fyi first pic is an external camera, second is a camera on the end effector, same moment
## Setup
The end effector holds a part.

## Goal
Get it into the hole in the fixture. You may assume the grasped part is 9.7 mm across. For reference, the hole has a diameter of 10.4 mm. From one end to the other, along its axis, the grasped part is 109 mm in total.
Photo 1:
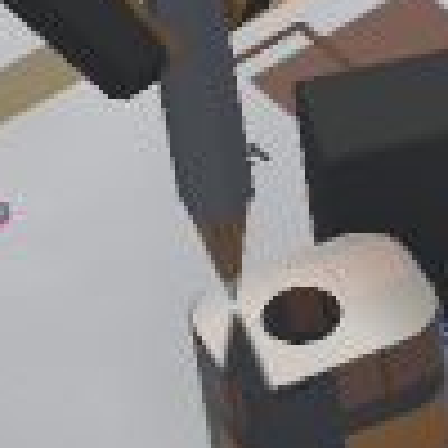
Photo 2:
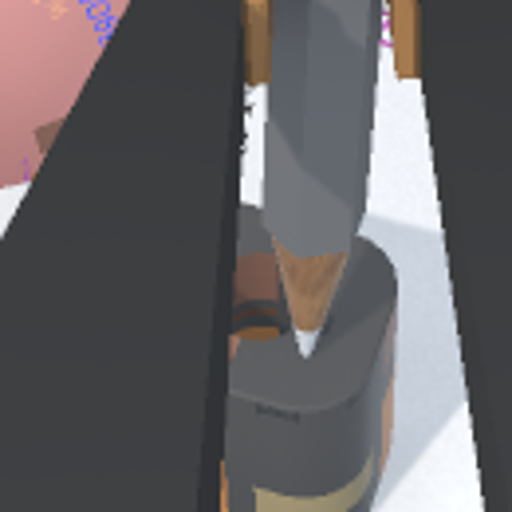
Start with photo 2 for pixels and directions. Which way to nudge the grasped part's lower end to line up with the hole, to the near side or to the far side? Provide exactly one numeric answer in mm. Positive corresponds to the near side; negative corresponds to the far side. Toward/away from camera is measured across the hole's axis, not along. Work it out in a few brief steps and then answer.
Photo 2: leading end at (305, 351), hole at (259, 295)
Photo 1: leading end at (233, 299), hole at (301, 315)
Let g be the gap along the axis, d the offset away from photo 2's camera, and s the offset to the right in photo 2
s ≈ 4.5 mm
In photo 2 it looks -5.5 mm out along the axis: 0.58 g + 0.82 d - 0.02 s = -5.5
In photo 1 it looks 3.1 mm out along the axis: 0.71 g - 0.55 d - 0.45 s = 3.1
Solving: g = 1.4 mm, d = -7.6 mm
Final answer: -7.6
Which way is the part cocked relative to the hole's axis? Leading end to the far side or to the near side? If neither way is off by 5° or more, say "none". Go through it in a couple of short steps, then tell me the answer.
Leading end at (305, 351)
30 mm back along its center line: (318, 140)
If it were straight, that would be at (303, 152)
The difference has a component of 11.7 px to the far side
At about 9.04 px/mm, that's 11.7 / 9.04 = 1.3 mm
Its back end leans asin(1.3 / 30) = 2° that way, so its leading end points to the near side
Final answer: none
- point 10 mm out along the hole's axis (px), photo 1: (294, 259)
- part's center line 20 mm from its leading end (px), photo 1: (216, 192)
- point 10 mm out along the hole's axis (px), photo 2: (256, 234)
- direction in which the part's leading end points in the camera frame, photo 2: [-0.04, 0.79, 0.61]
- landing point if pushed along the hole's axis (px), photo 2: (306, 360)
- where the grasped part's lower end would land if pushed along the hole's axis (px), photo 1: (235, 306)
